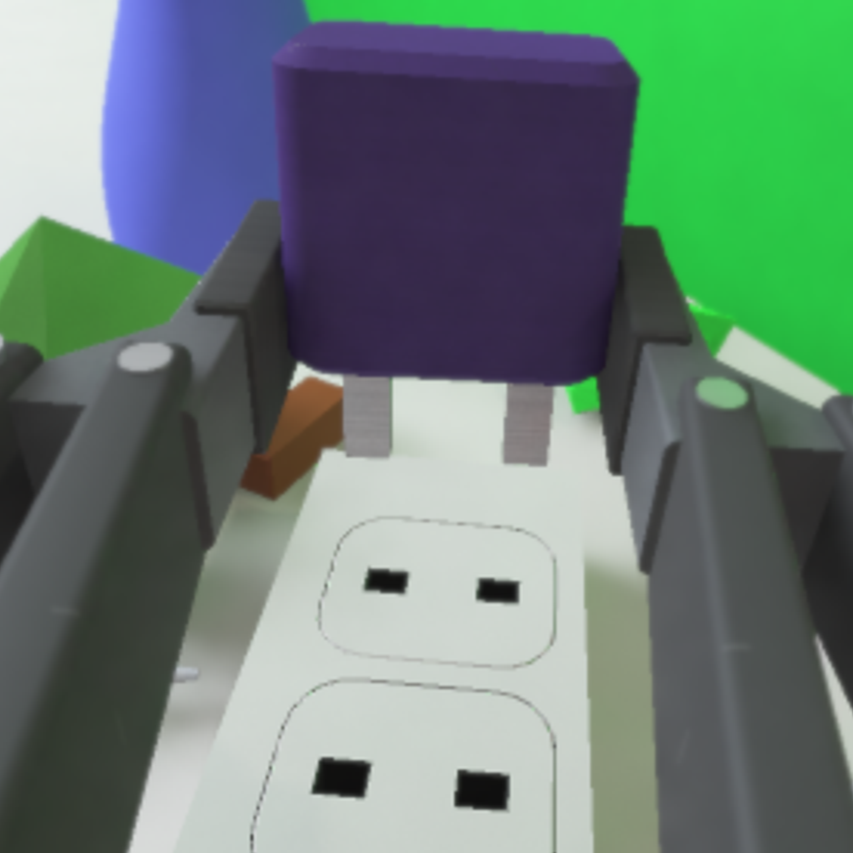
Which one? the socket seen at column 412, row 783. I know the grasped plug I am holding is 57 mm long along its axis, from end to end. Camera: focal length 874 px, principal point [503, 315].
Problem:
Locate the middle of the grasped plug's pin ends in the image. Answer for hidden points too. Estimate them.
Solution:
[446, 455]
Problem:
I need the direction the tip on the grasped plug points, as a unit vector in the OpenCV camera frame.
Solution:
[-0.06, 0.90, 0.44]
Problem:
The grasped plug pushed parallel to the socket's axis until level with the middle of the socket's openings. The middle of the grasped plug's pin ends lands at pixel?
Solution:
[436, 698]
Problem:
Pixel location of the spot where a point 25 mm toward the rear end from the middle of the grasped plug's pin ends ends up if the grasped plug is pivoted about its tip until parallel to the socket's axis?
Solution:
[453, 301]
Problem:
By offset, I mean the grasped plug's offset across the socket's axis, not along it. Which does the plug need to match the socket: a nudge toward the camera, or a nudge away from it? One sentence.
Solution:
It needs a nudge toward the camera.
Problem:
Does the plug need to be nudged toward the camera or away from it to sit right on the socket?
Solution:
Toward it
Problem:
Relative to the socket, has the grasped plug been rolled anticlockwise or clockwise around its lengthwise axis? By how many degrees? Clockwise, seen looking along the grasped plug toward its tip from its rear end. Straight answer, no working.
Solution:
3° anticlockwise
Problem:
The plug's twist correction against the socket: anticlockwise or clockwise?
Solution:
The twist correction is clockwise.
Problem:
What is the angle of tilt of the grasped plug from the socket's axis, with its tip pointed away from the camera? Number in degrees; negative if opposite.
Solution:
-4
